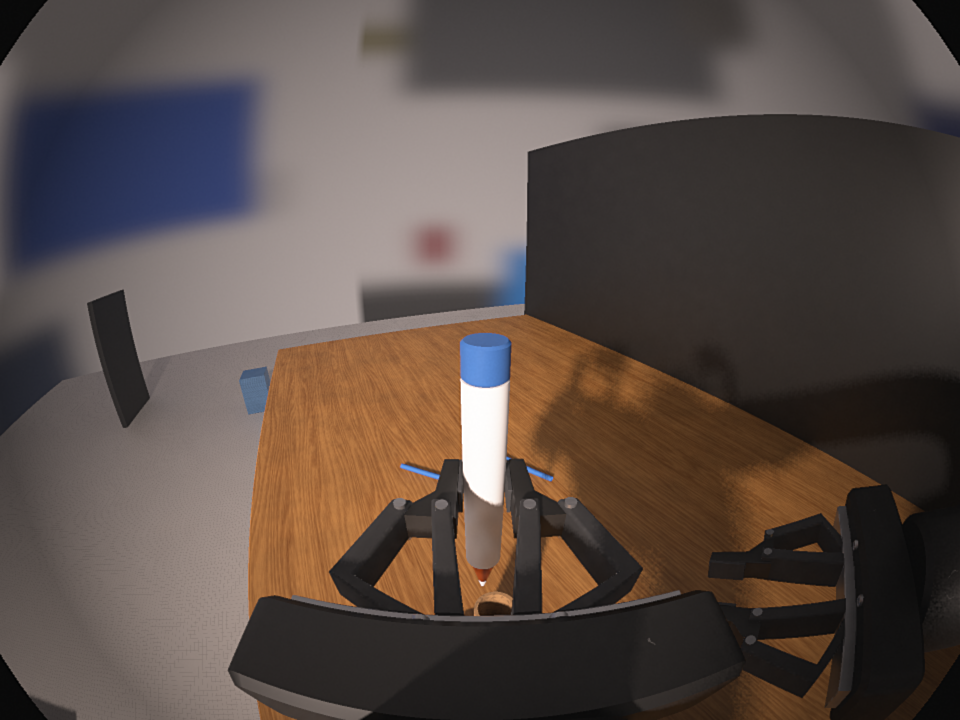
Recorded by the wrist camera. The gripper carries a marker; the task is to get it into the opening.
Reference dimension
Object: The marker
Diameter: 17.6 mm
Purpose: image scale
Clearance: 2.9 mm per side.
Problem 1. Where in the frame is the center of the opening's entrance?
[495, 608]
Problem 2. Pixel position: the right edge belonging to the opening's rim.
[513, 608]
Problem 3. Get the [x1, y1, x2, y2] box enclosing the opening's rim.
[477, 594, 513, 623]
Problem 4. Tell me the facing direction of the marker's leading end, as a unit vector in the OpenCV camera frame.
[0.00, 0.93, 0.36]
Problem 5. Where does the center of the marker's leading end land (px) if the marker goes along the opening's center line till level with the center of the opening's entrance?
[482, 613]
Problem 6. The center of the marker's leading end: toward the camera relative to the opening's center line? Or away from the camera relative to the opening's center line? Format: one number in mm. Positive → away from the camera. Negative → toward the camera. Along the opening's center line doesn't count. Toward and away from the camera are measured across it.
-4.1
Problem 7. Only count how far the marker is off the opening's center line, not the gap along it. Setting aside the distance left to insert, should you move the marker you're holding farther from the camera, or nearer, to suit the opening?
Farther
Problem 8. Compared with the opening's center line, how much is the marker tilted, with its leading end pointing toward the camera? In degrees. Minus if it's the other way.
0
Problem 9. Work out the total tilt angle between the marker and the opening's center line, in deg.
0°
